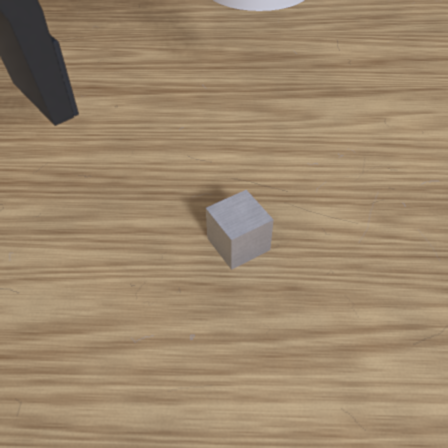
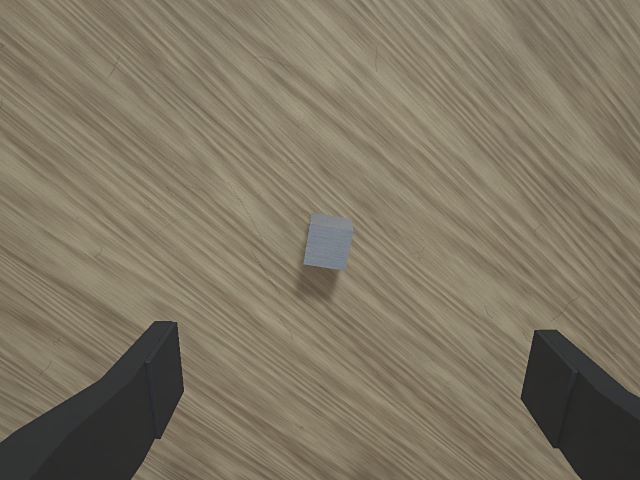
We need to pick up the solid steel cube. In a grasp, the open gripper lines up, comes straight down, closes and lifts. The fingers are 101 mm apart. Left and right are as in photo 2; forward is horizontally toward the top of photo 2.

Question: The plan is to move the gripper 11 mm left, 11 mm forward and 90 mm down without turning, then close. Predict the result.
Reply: It's held firmly, and lifts cleanly.
